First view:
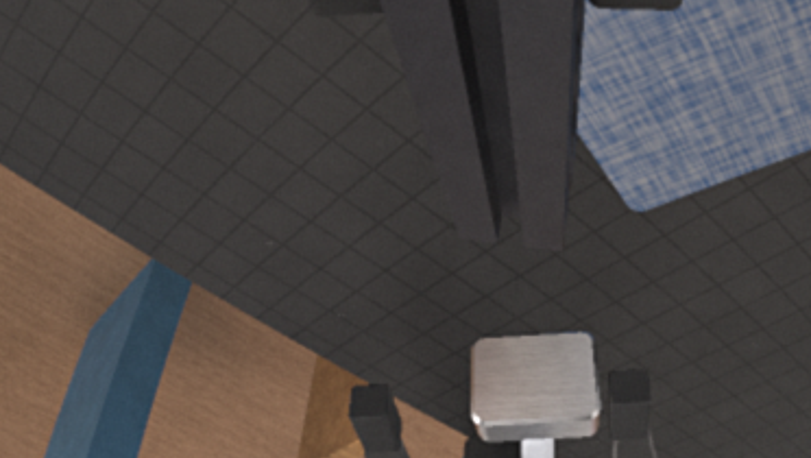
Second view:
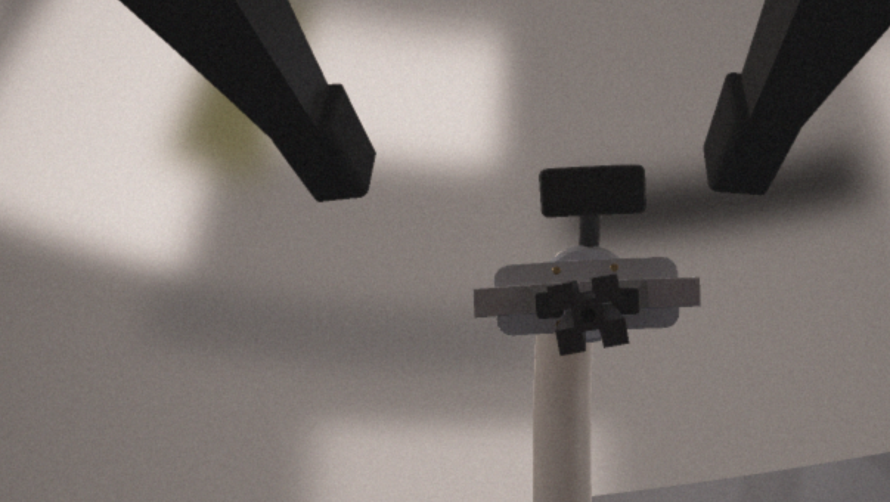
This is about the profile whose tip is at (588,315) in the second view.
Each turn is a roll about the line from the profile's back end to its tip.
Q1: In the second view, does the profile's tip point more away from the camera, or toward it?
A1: toward
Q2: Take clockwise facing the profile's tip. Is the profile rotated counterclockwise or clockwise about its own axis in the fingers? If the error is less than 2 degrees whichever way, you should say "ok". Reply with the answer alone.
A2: counterclockwise
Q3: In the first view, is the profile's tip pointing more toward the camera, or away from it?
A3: away
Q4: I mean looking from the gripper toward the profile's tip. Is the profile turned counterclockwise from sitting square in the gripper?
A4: no
